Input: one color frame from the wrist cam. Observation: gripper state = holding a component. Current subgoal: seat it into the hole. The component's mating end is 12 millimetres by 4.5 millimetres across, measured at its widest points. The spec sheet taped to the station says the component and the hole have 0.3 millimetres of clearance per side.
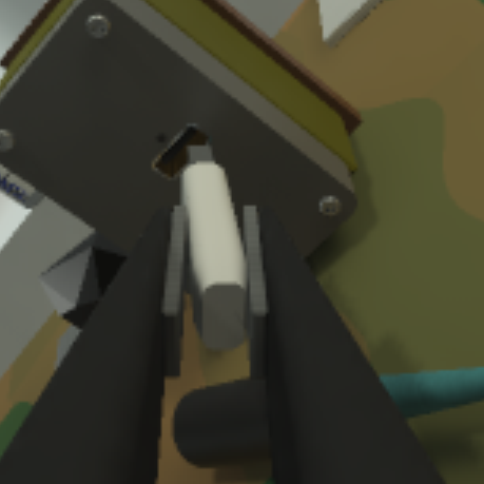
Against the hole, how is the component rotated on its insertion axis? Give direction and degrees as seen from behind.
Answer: Anticlockwise 41°
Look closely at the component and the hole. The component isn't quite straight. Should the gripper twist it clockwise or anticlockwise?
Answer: clockwise
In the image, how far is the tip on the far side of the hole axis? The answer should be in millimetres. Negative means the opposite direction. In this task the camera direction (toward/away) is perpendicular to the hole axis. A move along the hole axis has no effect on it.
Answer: 0.9
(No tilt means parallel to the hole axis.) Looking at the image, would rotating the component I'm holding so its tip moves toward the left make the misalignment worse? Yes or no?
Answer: Yes
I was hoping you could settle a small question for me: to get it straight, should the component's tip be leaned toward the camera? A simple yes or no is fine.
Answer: Yes
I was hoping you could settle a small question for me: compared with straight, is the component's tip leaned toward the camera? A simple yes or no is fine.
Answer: No
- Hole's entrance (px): (181, 152)
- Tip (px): (199, 172)
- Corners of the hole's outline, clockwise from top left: (191, 124), (210, 138), (171, 179), (152, 165)
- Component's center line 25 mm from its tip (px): (208, 228)
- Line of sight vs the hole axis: 28 degrees
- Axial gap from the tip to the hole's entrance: 6.5 mm
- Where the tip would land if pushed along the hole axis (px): (199, 157)
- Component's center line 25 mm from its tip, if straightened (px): (196, 241)
